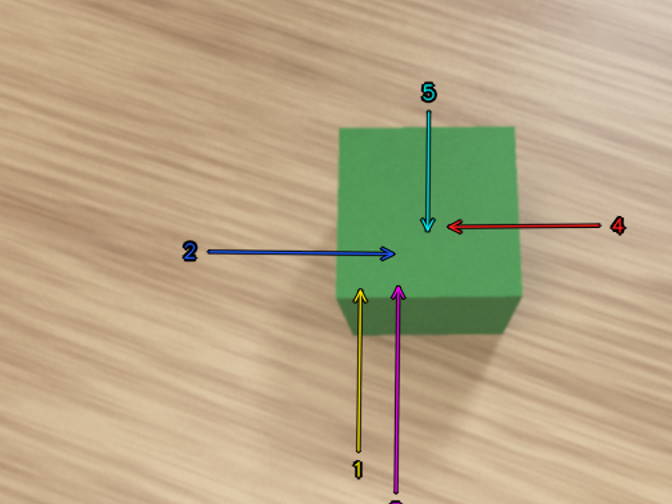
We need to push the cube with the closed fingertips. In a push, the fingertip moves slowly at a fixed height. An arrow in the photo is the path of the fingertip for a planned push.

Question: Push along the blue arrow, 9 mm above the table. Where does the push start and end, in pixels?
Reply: From [209, 251] to [392, 253]

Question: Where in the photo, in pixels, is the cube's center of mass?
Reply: [427, 239]

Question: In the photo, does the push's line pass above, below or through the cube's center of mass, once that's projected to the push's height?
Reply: Through it

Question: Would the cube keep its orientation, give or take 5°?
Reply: Yes
